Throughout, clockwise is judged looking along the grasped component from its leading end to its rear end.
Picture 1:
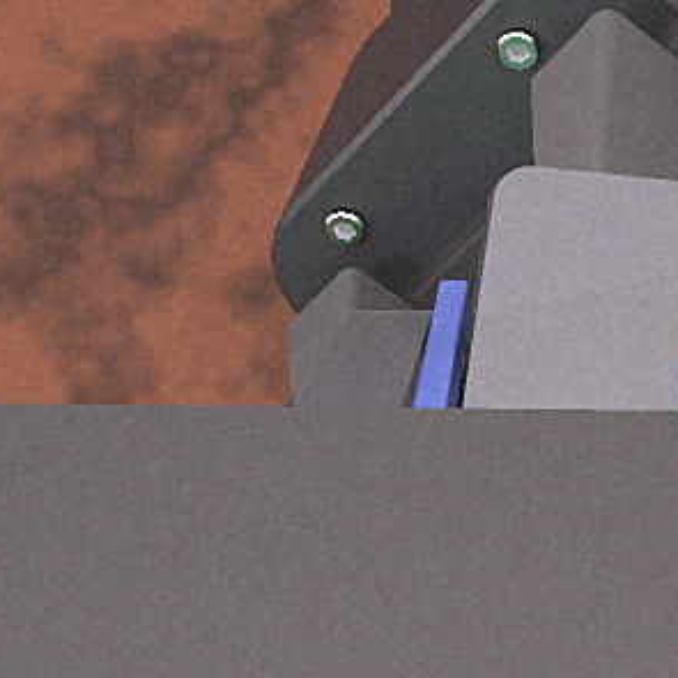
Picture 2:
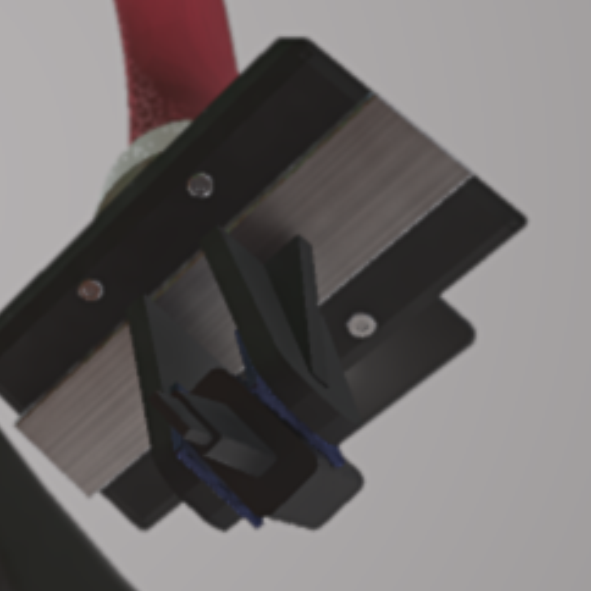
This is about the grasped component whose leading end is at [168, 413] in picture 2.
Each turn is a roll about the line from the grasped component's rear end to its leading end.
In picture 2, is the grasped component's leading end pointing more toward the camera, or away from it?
toward
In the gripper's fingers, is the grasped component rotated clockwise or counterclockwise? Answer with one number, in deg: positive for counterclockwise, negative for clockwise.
6
